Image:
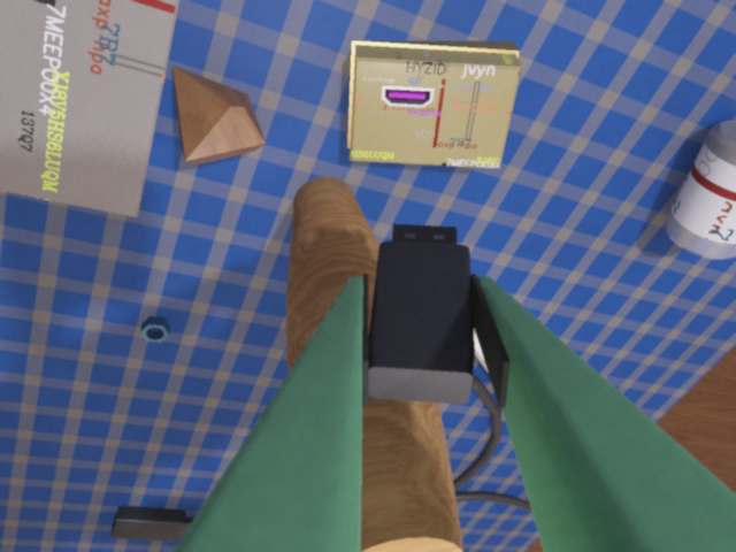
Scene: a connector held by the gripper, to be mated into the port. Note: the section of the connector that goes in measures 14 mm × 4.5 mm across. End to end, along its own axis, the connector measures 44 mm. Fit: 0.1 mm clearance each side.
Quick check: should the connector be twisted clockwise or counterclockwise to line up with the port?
clockwise
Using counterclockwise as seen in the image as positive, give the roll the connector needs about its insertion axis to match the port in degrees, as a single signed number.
-3
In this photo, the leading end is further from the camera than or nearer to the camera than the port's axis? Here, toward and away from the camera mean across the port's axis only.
Nearer
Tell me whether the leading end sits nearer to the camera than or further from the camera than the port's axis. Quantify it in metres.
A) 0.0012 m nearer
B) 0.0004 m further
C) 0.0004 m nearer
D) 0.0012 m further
A
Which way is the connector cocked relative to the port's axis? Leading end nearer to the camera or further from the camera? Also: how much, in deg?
0 deg
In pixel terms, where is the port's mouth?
[407, 97]
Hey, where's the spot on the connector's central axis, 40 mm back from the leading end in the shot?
[419, 369]
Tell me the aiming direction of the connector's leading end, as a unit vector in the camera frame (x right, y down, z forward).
[0.08, -0.66, 0.75]
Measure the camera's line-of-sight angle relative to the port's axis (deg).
25 deg
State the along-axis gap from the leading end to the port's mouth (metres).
0.0731 m
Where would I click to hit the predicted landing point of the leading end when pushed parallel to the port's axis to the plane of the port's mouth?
[408, 93]
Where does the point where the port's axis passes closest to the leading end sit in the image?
[422, 237]
